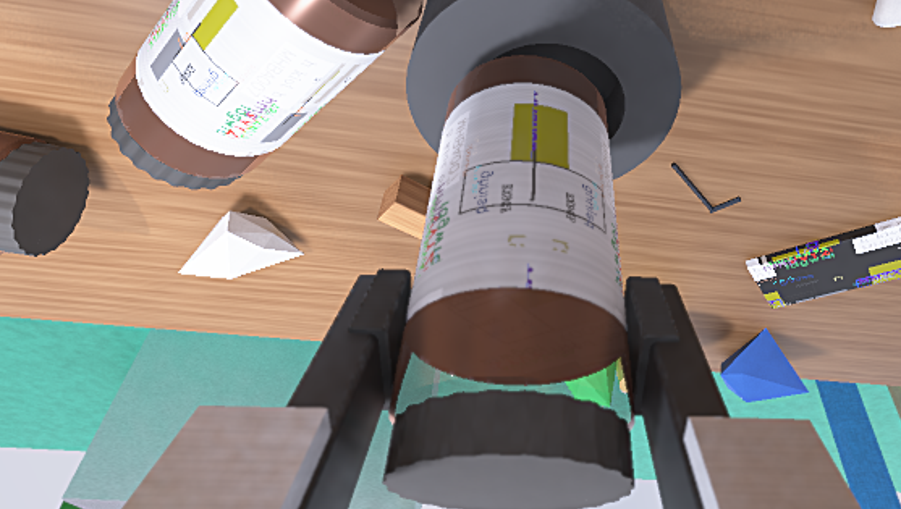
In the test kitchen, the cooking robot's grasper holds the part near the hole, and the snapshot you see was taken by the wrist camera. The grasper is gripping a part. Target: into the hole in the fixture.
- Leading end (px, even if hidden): (527, 118)
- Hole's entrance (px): (546, 110)
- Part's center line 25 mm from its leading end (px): (524, 167)
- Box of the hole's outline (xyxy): [468, 43, 625, 164]
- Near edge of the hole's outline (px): (549, 43)
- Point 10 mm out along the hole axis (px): (546, 128)
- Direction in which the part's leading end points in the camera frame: [0.01, -0.76, 0.65]
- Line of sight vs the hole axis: 41°
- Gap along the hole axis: 5.7 mm
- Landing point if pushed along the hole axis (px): (527, 108)

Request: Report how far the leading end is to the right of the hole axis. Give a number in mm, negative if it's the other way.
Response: -7.2

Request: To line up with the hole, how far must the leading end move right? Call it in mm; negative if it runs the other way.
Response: 7.2
